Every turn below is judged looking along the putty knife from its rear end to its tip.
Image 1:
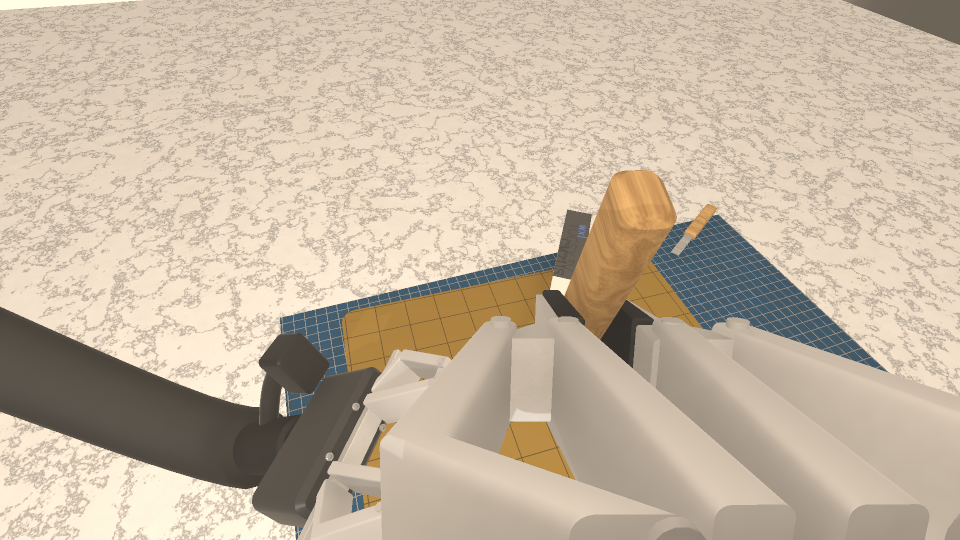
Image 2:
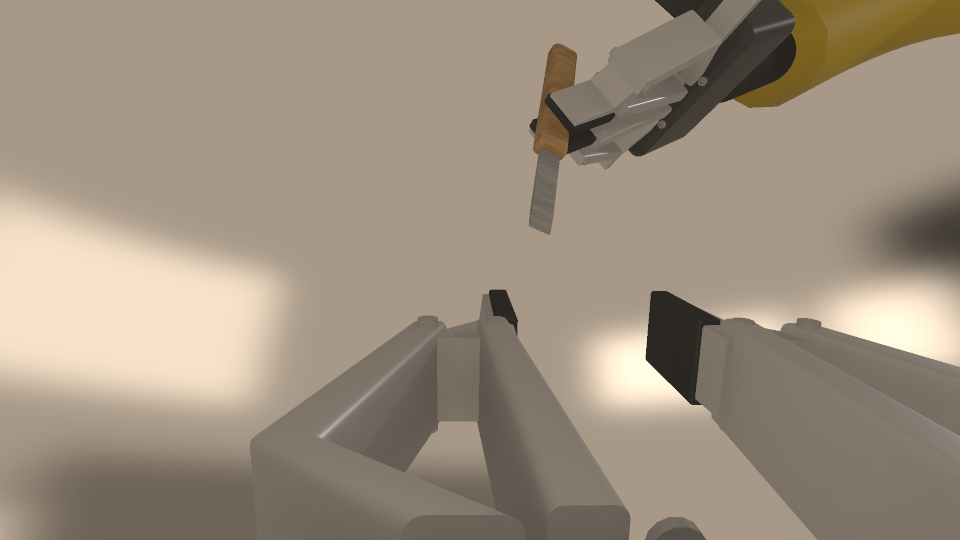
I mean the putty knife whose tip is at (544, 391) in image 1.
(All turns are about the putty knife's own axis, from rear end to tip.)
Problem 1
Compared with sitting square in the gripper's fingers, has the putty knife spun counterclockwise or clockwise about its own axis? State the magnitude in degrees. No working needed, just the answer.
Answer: Counterclockwise, 5°
